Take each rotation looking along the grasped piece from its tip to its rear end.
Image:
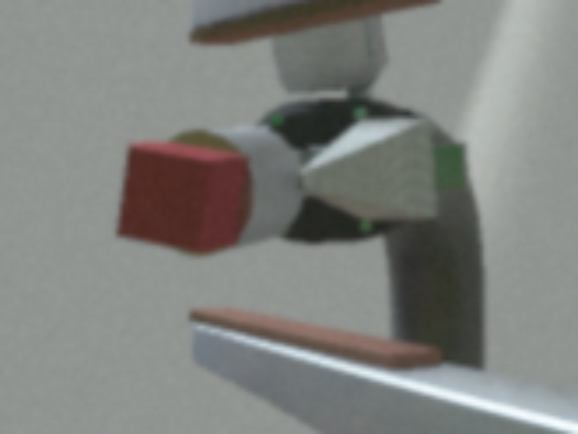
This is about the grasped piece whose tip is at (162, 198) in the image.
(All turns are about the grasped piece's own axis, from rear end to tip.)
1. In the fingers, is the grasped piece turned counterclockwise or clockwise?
clockwise

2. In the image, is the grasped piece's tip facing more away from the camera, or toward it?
toward

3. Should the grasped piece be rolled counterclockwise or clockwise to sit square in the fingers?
counterclockwise
